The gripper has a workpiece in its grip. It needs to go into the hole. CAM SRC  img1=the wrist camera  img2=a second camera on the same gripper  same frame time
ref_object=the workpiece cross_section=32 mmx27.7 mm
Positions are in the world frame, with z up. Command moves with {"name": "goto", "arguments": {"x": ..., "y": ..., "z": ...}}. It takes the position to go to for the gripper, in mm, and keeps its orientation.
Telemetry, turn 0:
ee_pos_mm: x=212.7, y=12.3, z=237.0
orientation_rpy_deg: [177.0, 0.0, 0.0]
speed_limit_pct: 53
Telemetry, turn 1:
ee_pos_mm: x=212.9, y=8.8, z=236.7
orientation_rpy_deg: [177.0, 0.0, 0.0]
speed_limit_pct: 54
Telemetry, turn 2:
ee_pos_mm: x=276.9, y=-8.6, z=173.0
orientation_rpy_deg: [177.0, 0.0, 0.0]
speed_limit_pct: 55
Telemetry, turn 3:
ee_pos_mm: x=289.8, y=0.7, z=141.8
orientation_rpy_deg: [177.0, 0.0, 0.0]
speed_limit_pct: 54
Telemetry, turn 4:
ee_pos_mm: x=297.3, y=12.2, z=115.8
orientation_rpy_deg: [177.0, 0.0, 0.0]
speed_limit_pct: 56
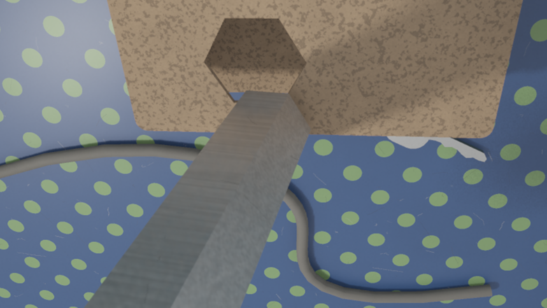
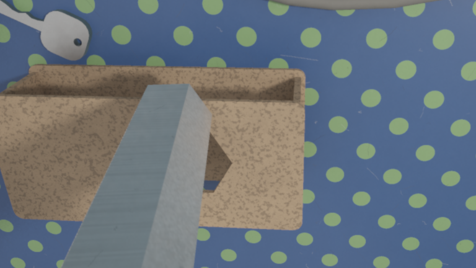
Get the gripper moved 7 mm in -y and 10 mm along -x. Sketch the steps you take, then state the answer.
Now at x=297.3, y=12.2, z=115.8
Move by x=-10.0, y=-7.0, z=0.0
x: 297.3 - 10.0 = 287.3
y: 12.2 - 7.0 = 5.2
z: 115.8 + 0.0 = 115.8
So: {"name": "goto", "arguments": {"x": 287.3, "y": 5.2, "z": 115.8}}
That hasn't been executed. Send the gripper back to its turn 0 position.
{"name": "goto", "arguments": {"x": 212.7, "y": 12.3, "z": 237.0}}
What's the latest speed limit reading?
56%
